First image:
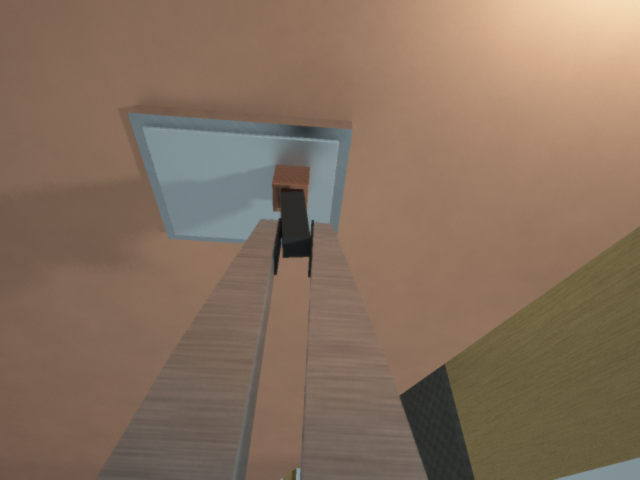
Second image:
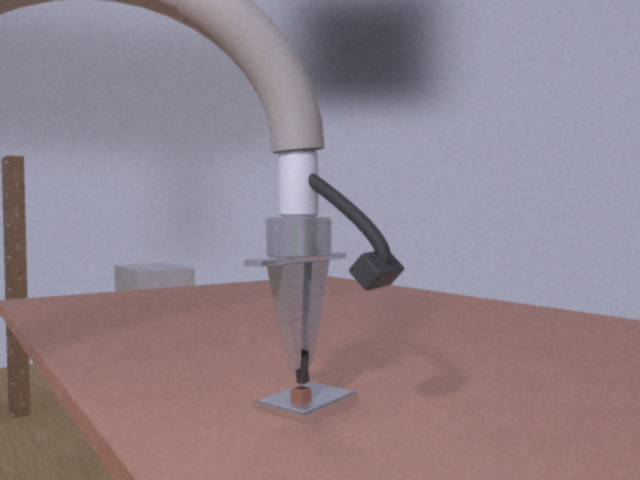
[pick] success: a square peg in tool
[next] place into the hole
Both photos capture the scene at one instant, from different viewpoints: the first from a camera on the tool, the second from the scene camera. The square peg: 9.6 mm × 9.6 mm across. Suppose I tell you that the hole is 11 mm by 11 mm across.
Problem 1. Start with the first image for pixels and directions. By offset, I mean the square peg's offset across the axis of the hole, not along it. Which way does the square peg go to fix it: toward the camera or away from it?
Away from the camera, 4 mm.
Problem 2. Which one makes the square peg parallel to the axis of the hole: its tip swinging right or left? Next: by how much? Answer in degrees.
8° right
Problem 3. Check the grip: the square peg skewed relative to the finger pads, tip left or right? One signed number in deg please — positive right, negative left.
-8
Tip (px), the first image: [291, 201]
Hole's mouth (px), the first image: [290, 199]
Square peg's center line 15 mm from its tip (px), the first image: [294, 225]
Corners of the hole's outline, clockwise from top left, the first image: [277, 187], [303, 189], [302, 210], [277, 208]
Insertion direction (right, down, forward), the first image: [0.03, -0.69, 0.72]
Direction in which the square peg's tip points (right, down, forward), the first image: [-0.11, -0.69, 0.71]
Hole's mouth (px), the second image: [300, 387]
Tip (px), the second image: [303, 382]
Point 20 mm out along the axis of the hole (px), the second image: [300, 368]
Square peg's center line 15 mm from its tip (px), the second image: [301, 368]
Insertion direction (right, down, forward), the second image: [0.01, 1.00, 0.04]
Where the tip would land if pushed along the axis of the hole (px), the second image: [303, 388]
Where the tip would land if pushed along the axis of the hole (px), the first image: [293, 191]
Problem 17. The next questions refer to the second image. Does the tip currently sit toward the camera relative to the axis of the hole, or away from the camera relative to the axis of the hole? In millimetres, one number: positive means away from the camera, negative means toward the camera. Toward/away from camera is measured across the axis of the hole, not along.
-4
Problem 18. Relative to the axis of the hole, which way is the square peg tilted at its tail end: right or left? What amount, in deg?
5° left
